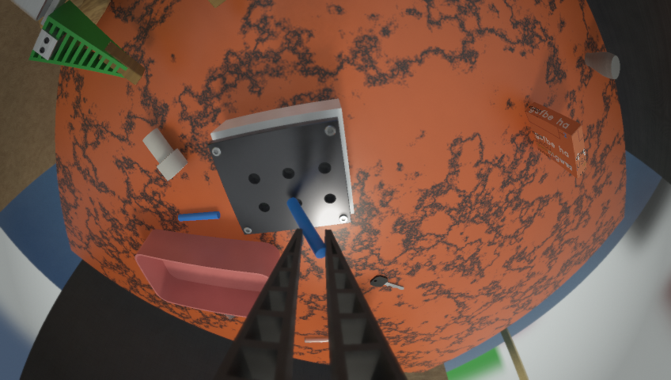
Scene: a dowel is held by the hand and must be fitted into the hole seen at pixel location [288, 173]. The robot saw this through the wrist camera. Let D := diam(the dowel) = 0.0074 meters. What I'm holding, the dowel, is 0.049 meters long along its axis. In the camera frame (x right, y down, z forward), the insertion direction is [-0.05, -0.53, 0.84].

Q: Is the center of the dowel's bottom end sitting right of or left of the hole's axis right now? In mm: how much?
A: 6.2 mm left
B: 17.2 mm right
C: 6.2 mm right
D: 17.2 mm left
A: C
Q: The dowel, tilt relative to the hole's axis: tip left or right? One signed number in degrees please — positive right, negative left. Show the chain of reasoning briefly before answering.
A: Tip at (292, 202)
30 mm back along its center line: (308, 230)
If it were straight, that would be at (286, 233)
The difference has a component of 20.6 px right
At about 1.77 px/mm, that's 20.6 / 1.77 = 11.6 mm
Its back end leans asin(11.6 / 30) = 23° that way, so its tip points left
=> -23
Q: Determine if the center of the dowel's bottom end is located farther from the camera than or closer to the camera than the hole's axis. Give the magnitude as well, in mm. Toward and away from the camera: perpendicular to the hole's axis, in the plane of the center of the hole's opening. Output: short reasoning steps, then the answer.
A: Tip at (292, 202), hole at (288, 173)
Gap along the axis ≈ 4.3 mm
Pushed straight in, it lands at (292, 198)
Its miss has a component of 23.8 px farther from the camera
Scale that way ≈ 1.3 px/mm
Offset = 23.8 / 1.3 = 18.3 mm
=> farther, 18.3 mm
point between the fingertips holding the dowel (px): (313, 234)
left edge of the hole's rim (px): (282, 172)
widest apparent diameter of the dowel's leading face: 11 px
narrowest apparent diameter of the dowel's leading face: 9 px
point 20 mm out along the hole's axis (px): (284, 190)
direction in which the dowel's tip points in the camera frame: [-0.44, -0.49, 0.75]
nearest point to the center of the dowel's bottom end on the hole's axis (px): (287, 176)
